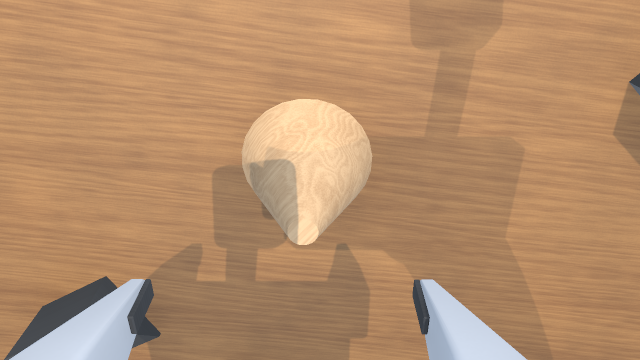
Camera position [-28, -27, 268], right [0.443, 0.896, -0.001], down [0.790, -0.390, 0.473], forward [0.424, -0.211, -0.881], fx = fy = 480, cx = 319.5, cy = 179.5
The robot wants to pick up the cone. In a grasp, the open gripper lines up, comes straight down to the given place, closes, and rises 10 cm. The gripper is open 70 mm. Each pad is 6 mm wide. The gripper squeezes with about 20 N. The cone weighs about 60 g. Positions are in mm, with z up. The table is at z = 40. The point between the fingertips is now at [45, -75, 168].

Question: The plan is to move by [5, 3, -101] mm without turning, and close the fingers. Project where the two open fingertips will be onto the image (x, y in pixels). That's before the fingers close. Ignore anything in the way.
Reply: [232, 144] and [385, 144]

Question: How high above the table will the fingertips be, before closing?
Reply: 28 mm

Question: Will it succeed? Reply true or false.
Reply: false
